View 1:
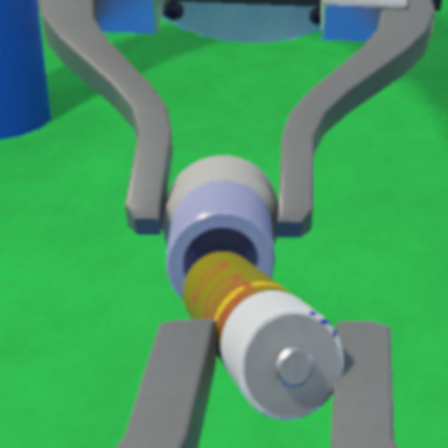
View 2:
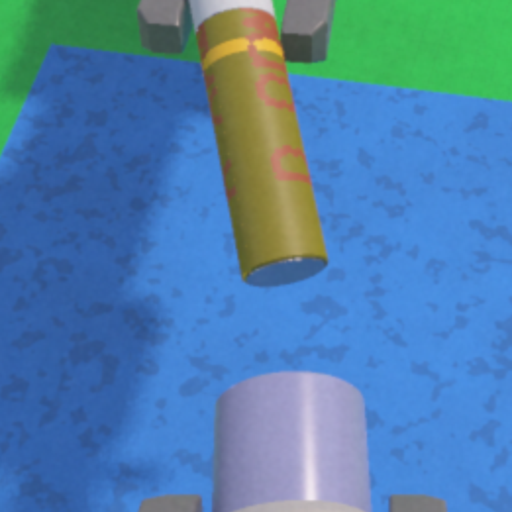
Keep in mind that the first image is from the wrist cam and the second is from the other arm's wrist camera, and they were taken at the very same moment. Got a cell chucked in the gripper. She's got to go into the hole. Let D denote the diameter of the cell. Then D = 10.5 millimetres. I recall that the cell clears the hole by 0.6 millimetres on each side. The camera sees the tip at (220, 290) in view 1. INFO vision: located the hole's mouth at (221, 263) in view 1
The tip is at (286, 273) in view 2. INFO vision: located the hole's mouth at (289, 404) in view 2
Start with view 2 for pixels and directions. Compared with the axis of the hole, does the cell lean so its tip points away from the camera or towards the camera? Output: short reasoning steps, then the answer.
Tip at (286, 273)
30 mm back along its center line: (241, 53)
If it were straight, that would be at (282, 85)
The difference has a component of 41.2 px towards the camera
At about 5.23 px/mm, that's 41.2 / 5.23 = 7.9 mm
Its tail end leans asin(7.9 / 30) = 15° that way, so its tip points away from the camera
Answer: Away
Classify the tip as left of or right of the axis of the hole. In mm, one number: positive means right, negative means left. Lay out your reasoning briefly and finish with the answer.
Tip at (286, 273), hole at (289, 404)
Gap along the axis ≈ 15.4 mm
Pushed straight in, it lands at (288, 392)
Its miss has a component of 1.0 px left
Scale that way ≈ 9.09 px/mm
Offset = 1.0 / 9.09 = 0.1 mm
Answer: -0.1
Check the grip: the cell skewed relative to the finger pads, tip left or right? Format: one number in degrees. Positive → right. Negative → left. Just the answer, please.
17
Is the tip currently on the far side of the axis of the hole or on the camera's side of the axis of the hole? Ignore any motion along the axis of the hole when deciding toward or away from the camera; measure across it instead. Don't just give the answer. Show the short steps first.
View 2: tip at (286, 273), hole at (289, 404)
View 1: tip at (220, 290), hole at (221, 263)
Let g be the gap along the axis, d the offset away from view 2's camera, and s the offset to the right in view 2
s ≈ -0.1 mm
In view 2 it looks 15.1 mm out along the axis: 0.9 g - 0.43 d = 15.1
In view 1 it looks 3.6 mm out along the axis: 0.4 g + 0.91 d + 0.04 s = 3.6
Solving: g = 15.4 mm, d = -2.8 mm
Answer: Camera's side
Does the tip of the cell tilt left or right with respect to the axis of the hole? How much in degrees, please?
Right, 10°
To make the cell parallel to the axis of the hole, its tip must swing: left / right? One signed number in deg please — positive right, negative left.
-10
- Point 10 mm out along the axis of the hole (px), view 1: (220, 292)
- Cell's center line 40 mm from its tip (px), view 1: (283, 355)
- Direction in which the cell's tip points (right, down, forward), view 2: [0.22, 0.91, -0.35]
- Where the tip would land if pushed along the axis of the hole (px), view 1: (221, 245)
